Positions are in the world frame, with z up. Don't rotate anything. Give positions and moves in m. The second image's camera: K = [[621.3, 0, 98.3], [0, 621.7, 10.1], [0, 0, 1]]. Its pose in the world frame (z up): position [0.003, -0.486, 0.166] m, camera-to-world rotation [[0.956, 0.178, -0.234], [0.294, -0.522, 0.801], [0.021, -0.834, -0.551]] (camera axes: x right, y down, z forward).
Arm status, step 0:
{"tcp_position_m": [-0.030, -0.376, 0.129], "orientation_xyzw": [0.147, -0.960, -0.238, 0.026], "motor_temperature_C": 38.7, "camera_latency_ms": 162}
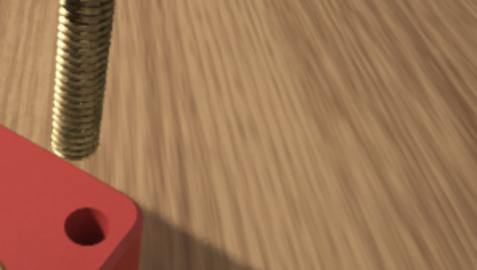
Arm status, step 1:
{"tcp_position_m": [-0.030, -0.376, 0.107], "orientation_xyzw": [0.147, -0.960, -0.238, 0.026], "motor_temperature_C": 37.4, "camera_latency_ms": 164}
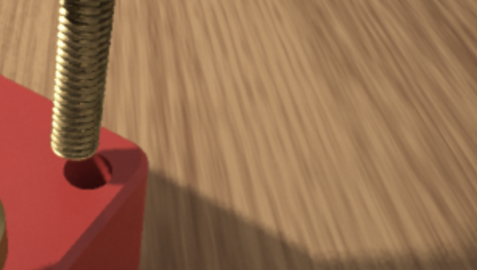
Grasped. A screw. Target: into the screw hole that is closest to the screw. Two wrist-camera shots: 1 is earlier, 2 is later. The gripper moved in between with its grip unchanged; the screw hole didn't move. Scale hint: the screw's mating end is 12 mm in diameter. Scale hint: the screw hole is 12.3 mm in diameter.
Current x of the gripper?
-0.030 m
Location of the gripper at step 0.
[-0.030, -0.376, 0.129]
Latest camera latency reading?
164 ms
